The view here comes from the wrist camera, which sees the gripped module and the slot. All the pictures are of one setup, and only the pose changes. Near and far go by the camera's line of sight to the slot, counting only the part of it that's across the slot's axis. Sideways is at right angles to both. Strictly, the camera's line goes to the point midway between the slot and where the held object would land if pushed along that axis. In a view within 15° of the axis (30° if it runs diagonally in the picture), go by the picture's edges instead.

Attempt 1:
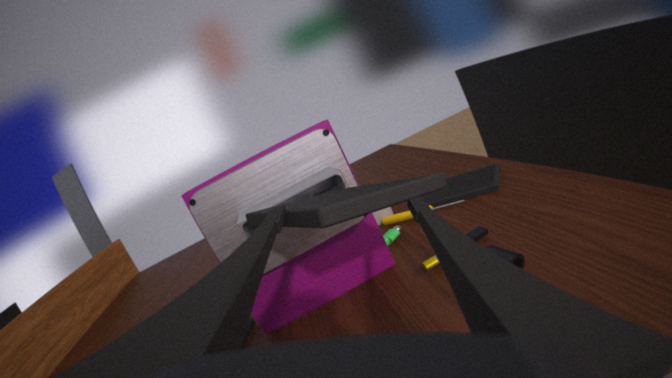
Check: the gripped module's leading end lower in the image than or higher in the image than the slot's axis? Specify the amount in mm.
Higher, 2.7 mm
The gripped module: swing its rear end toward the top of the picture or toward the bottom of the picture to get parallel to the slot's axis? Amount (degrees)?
Down, 11.0 degrees
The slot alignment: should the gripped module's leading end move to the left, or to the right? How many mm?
Left, 0.2 mm
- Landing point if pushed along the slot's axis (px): (294, 203)
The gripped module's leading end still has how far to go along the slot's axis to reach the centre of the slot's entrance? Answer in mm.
Unclear from nearly end-on: roughly 8 to 32 mm. A side view would help.

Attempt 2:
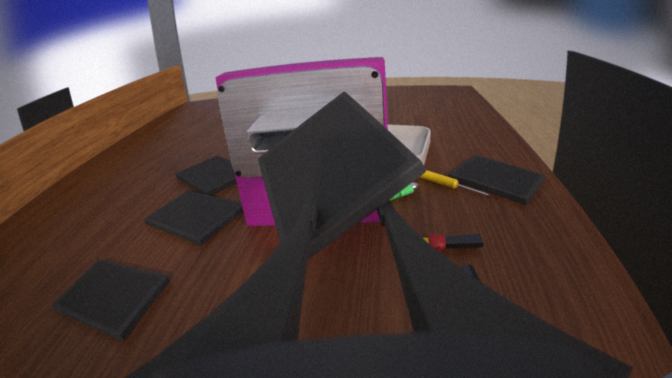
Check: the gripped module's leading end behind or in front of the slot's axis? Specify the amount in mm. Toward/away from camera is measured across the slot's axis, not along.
In front, 9.6 mm
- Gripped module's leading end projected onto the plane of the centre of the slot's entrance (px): (305, 123)
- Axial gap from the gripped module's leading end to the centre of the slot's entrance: 9.2 mm

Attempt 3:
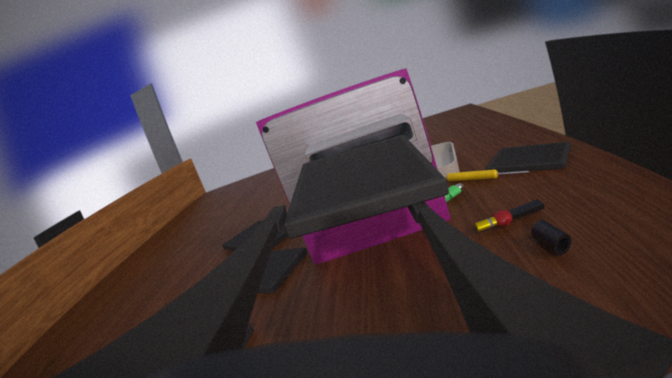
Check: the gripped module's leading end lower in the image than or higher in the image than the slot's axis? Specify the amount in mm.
Lower, 1.7 mm
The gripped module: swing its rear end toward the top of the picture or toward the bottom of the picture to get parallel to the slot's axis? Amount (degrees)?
Up, 2.6 degrees
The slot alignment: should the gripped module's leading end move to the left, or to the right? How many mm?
Right, 5.5 mm
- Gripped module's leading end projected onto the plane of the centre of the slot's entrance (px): (353, 149)
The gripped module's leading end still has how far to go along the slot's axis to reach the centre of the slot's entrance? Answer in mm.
Unclear from nearly end-on: roughly 12 to 37 mm. A side view would help.
